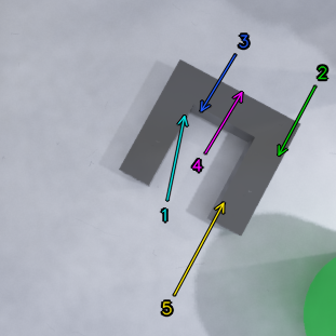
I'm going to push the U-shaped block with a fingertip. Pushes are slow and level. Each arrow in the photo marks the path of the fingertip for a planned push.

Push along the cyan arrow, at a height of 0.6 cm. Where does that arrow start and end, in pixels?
From [167, 200] to [184, 116]

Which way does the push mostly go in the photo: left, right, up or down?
up

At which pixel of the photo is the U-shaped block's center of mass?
[212, 140]

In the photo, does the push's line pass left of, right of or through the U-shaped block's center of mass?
Left of it

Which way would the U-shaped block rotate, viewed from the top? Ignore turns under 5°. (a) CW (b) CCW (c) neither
a
